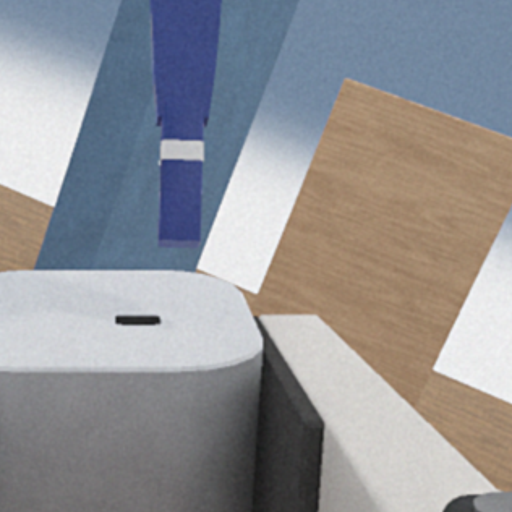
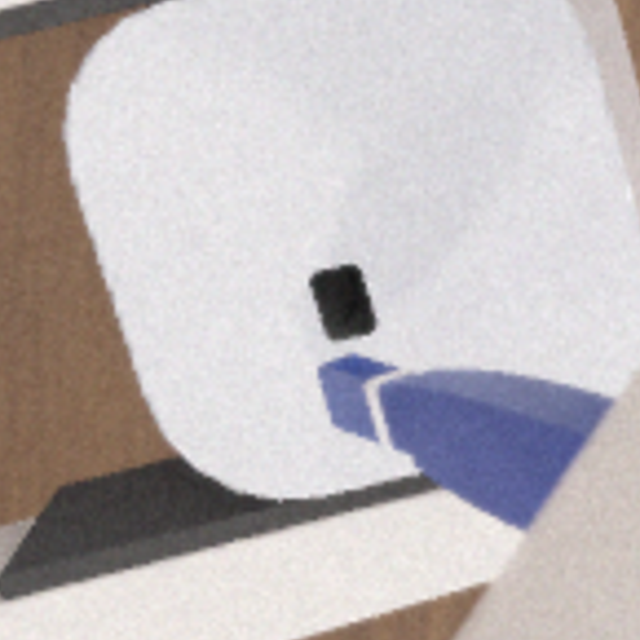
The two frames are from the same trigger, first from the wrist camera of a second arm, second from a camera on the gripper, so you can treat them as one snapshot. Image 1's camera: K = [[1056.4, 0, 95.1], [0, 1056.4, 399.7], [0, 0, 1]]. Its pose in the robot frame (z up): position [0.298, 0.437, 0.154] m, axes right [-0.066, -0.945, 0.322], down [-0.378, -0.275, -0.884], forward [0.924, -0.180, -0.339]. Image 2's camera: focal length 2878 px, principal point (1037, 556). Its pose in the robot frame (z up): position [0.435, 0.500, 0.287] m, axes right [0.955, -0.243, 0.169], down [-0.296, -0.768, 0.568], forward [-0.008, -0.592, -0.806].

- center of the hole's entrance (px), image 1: (137, 320)
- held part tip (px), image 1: (179, 244)
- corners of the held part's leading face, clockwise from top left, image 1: (158, 239), (201, 240), (198, 248), (157, 247)
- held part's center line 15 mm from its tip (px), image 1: (183, 95)
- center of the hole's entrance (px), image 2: (343, 302)
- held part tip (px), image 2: (344, 390)
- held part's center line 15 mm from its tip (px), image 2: (441, 423)
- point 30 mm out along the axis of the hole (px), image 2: (257, 421)
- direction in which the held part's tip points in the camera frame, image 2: [-0.55, -0.17, 0.81]
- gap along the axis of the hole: 7.6 mm
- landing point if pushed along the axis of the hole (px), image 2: (362, 361)
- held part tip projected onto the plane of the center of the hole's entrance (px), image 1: (176, 319)
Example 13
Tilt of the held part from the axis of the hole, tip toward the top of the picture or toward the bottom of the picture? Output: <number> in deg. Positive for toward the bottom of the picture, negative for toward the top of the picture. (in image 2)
4
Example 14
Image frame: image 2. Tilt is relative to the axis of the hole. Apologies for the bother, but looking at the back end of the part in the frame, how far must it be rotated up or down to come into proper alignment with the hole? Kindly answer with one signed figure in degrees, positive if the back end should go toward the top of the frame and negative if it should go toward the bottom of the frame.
-4°
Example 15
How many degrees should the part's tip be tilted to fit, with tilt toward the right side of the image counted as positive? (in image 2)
29°
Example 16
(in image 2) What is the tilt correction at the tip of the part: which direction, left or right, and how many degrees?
Right, 29°
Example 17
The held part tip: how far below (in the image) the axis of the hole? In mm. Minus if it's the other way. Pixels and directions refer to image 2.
3.7
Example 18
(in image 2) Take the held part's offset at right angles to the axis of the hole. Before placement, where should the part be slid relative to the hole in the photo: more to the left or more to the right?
It should be slid more to the left.
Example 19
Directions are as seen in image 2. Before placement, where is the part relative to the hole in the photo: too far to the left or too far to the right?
It's too far to the right.
